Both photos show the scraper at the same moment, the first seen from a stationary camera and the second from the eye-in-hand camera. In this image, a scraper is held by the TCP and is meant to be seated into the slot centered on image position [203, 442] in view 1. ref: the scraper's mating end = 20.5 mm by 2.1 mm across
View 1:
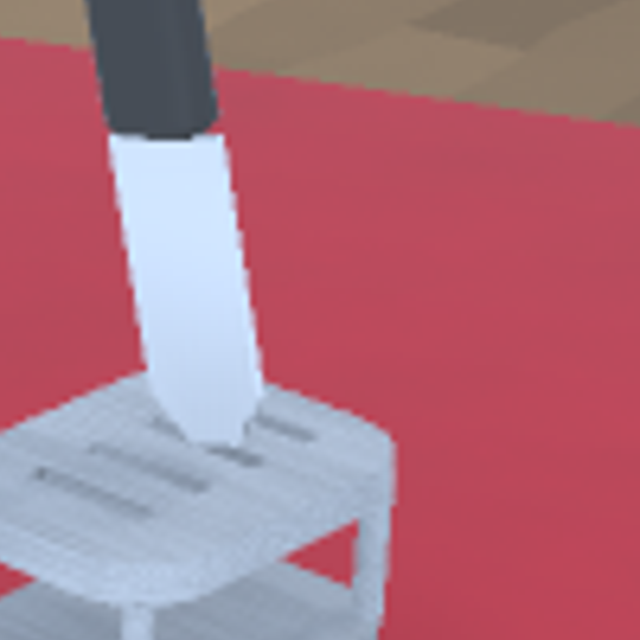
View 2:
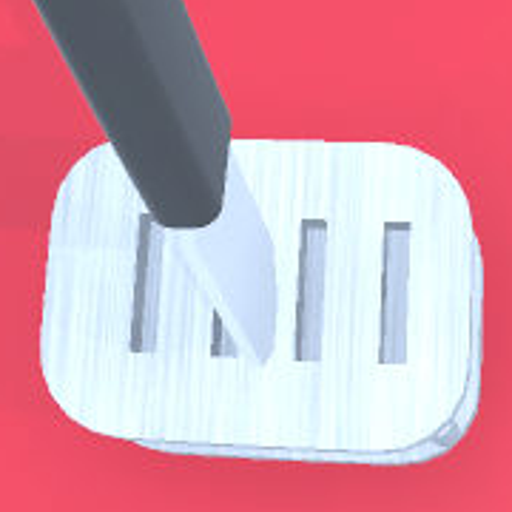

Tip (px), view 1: (215, 443)
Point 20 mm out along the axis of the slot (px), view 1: (211, 324)
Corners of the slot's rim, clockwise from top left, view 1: (138, 424), (155, 416), (269, 460), (252, 468)
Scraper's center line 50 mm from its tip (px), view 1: (164, 132)
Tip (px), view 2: (272, 324)
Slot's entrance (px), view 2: (310, 289)
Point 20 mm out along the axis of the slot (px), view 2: (288, 265)
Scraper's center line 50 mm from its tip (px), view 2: (194, 170)
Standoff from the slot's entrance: 3 mm
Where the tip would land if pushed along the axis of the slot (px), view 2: (276, 328)
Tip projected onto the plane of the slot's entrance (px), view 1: (214, 464)
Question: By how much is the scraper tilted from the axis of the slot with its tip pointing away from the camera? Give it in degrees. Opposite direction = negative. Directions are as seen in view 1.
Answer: -7
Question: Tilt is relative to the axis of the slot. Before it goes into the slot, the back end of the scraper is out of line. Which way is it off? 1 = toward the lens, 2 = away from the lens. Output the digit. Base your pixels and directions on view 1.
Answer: 2
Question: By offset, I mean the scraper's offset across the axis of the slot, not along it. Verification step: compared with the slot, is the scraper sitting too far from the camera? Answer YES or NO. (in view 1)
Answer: NO
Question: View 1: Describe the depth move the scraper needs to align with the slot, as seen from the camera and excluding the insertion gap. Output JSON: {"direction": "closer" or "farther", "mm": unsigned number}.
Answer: {"direction": "farther", "mm": 8}
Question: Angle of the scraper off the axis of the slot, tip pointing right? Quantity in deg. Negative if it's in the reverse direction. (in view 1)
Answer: +12
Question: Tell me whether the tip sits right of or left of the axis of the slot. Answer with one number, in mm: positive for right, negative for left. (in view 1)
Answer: +2
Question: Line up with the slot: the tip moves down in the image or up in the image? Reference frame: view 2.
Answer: Up
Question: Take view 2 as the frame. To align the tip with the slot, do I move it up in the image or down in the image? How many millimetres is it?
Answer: Up, 6 mm
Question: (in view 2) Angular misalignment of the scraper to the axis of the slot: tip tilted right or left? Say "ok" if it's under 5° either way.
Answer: ok
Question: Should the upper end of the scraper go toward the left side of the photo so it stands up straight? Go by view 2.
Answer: No
